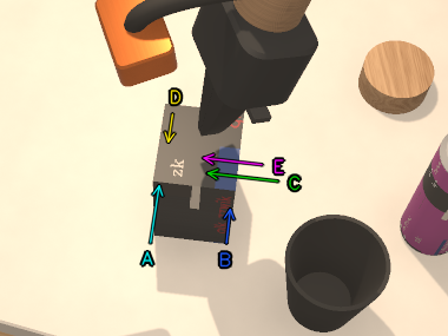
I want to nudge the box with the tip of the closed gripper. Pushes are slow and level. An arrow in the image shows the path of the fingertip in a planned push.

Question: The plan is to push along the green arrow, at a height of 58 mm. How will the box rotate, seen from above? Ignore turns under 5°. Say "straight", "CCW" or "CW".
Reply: straight
